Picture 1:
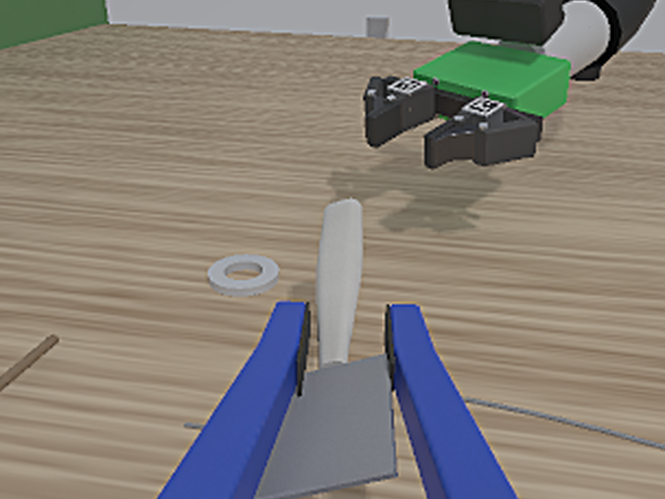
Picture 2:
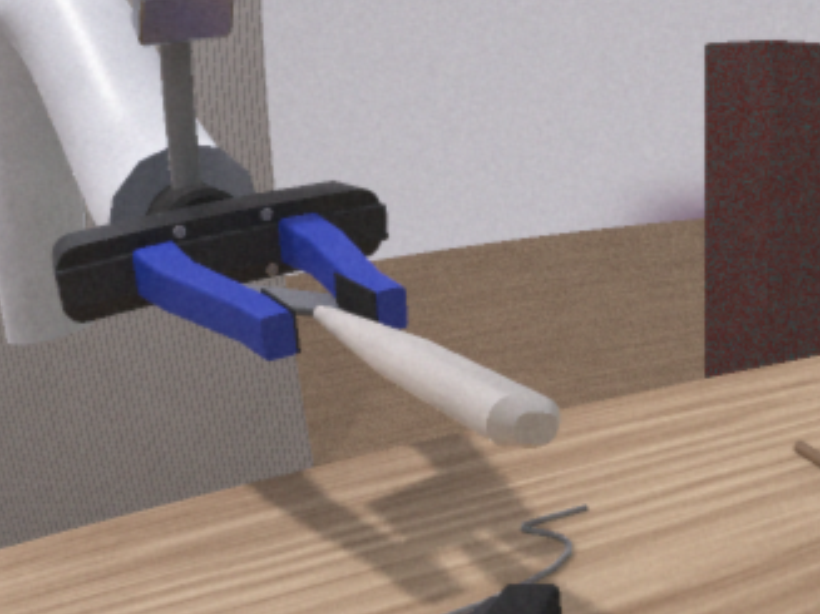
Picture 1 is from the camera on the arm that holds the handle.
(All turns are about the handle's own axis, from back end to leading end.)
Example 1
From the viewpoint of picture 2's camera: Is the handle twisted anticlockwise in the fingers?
no

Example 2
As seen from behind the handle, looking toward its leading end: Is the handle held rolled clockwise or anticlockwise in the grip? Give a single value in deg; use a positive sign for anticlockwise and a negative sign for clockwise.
18

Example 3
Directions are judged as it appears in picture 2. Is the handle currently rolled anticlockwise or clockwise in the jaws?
clockwise

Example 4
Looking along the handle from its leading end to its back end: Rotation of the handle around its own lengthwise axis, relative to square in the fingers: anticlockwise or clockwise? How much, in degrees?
clockwise, 18 deg
